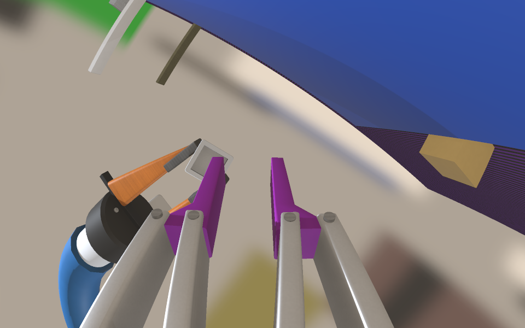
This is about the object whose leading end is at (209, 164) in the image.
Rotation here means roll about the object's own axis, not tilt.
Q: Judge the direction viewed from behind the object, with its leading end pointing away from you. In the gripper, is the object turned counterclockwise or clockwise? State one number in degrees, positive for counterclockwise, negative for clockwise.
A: -24
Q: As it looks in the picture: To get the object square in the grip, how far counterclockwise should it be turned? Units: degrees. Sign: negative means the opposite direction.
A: -24
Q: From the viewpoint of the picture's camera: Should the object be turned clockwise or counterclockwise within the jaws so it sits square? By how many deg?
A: 24° clockwise
